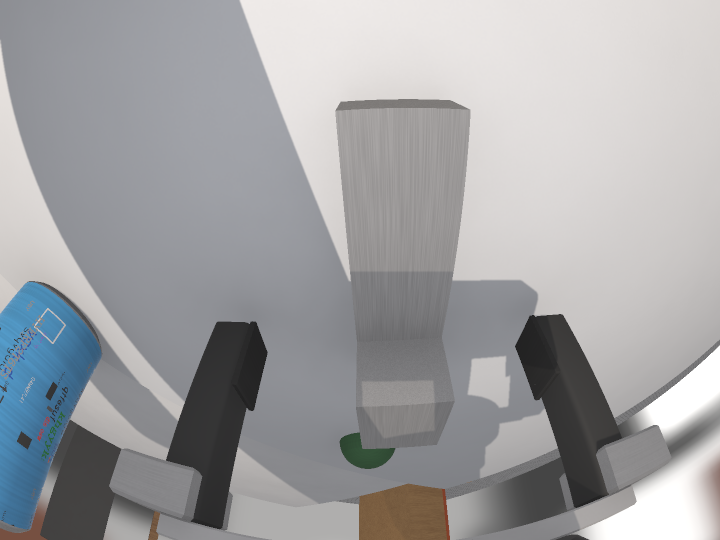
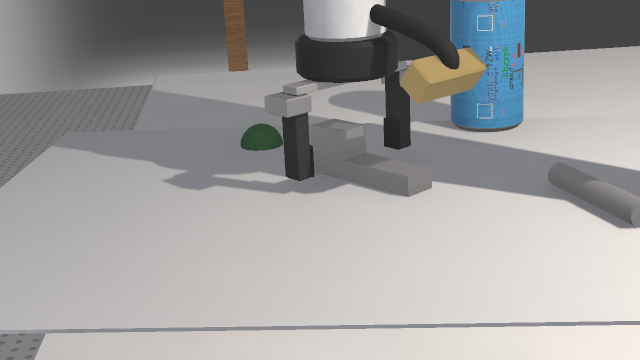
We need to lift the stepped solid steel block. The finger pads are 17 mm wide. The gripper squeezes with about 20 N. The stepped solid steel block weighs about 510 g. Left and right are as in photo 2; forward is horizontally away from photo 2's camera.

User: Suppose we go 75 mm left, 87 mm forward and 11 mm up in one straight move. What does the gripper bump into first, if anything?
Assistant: Nothing
